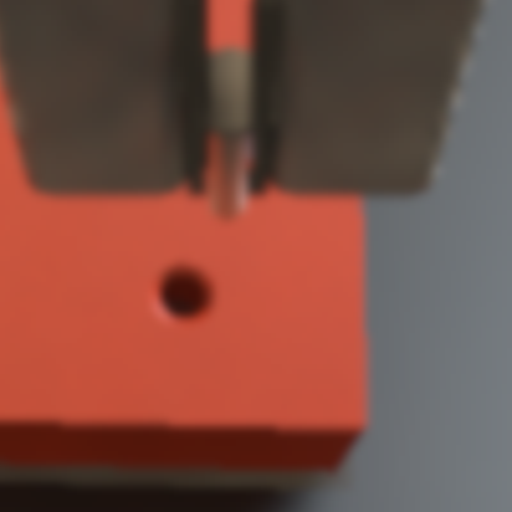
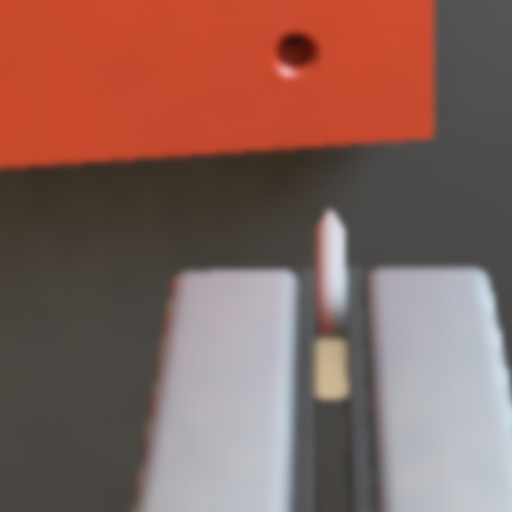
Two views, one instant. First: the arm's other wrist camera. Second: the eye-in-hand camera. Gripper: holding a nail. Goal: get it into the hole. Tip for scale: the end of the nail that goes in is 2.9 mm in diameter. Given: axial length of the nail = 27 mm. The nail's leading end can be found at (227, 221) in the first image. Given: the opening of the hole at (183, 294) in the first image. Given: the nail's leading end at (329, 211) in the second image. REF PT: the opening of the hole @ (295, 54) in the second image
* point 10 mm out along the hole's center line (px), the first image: (192, 260)
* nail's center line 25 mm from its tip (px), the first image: (228, 100)
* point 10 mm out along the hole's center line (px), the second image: (302, 87)
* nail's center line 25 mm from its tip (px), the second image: (331, 355)
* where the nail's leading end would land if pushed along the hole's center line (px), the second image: (304, 85)
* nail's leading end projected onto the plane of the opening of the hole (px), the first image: (193, 337)

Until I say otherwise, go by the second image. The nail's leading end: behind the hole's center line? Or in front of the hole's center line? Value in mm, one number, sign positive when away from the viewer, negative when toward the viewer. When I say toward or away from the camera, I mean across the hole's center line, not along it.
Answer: +4.5

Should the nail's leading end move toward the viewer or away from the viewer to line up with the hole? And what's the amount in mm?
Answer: toward, 4.5 mm

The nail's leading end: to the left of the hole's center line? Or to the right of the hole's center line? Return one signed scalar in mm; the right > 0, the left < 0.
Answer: +0.3

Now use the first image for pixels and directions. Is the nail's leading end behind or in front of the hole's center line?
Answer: in front

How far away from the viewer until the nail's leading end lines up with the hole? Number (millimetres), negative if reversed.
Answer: +4.0
